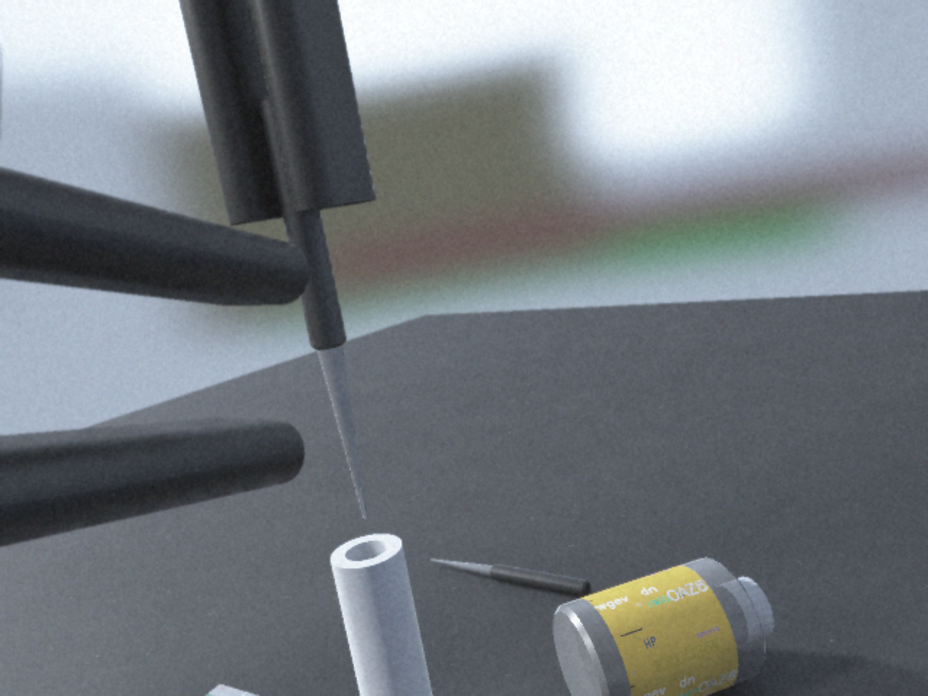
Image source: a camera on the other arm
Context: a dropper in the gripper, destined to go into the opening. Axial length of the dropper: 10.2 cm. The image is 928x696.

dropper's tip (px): (365, 518)
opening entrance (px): (366, 550)
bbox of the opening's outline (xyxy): [344, 540, 387, 561]
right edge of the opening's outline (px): (387, 545)
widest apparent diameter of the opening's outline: 44 px
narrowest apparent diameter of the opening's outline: 18 px
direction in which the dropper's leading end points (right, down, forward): [0.17, 0.97, 0.19]
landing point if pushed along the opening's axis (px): (367, 527)
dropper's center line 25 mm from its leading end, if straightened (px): (345, 423)
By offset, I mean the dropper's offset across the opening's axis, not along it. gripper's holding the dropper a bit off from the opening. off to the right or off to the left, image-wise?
to the right
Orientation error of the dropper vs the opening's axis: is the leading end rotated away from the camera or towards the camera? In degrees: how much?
0°
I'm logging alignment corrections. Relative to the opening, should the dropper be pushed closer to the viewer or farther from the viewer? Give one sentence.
It should be pushed closer to the viewer.
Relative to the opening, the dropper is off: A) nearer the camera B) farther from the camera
B
